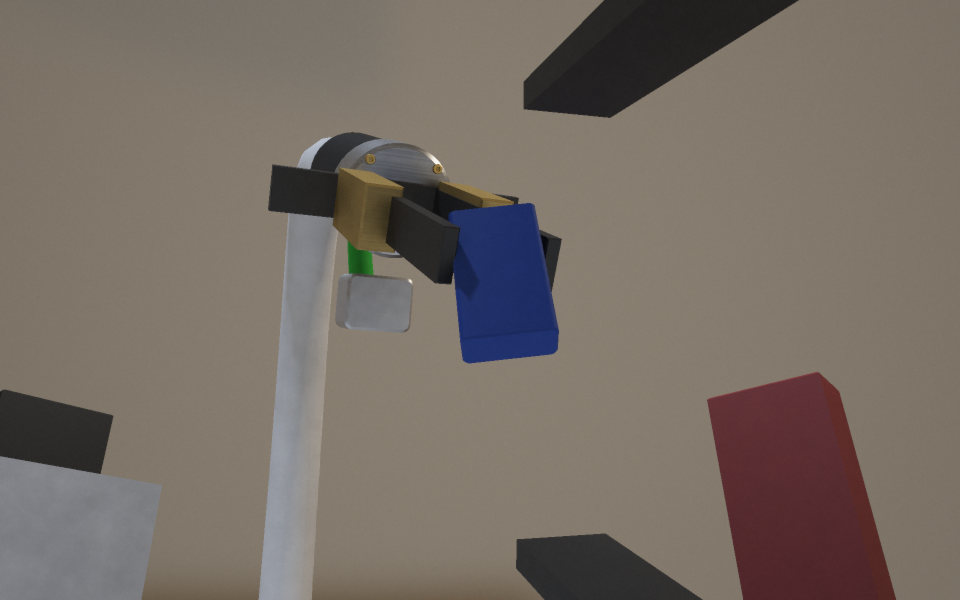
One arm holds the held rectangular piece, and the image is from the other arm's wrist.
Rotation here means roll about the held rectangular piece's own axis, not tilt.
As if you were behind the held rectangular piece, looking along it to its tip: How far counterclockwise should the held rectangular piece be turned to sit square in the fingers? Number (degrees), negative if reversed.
23.8
